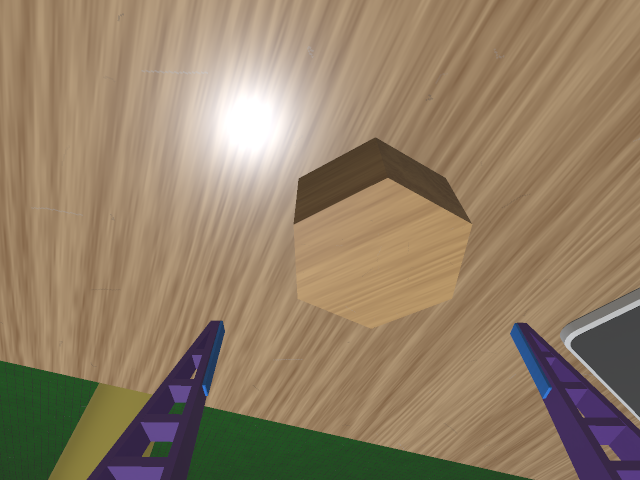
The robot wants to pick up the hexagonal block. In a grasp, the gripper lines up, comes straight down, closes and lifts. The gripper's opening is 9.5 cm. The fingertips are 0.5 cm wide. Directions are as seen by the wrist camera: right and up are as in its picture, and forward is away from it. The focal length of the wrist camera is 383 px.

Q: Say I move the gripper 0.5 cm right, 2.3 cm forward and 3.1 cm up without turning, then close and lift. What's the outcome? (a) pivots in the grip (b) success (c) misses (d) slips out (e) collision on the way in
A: b

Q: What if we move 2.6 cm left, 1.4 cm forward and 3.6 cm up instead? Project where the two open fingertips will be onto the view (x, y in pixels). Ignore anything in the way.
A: (162, 220) and (422, 222)

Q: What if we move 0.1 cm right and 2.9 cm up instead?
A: (227, 238) and (515, 241)

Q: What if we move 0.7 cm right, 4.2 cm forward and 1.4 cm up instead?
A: (264, 273) and (480, 274)

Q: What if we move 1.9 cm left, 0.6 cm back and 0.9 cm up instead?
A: (160, 300) and (461, 302)

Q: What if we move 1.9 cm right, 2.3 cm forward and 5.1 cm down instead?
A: (286, 444) and (530, 446)

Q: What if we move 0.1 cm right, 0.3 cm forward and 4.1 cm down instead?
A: (230, 444) and (510, 446)

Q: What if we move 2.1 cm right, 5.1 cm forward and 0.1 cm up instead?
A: (297, 299) and (503, 300)
